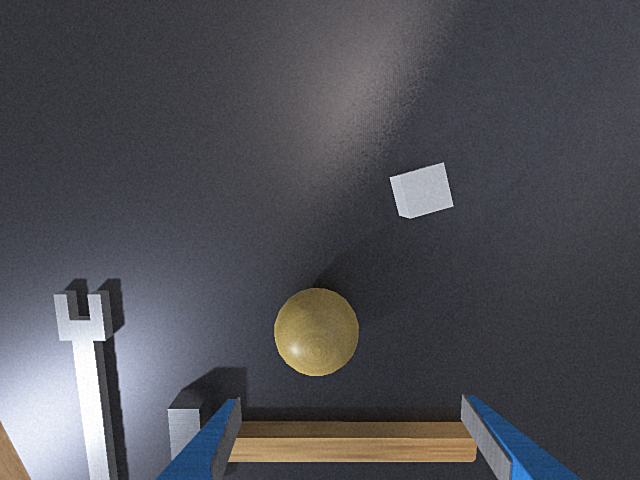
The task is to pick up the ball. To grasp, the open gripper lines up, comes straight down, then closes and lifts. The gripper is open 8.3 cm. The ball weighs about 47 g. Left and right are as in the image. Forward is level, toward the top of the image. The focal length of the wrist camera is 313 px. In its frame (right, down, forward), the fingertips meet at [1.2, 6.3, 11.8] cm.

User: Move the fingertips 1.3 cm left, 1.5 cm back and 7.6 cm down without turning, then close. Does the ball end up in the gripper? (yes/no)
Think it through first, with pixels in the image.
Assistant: Open fingertips: [251, 347] and [384, 345]
Their height above the table: 3.2 cm
Way in: clear.
The fingers overlap it by 2.1 cm from their tips.
Width at the pads: 5.0 cm
Once gripped, the pads press on it about 15° from head-on.
Weight: about 47 g
Center of mass: [316, 330], 0.8 cm horizontally from the middle of where it's gripped
The pads can hold that.
Answer: yes

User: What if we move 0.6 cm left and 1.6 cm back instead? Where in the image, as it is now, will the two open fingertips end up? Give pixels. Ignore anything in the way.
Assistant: [226, 446] and [442, 443]

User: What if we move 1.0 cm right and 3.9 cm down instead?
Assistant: [281, 356] and [447, 353]

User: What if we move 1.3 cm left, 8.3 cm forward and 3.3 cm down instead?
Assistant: [222, 187] and [411, 183]
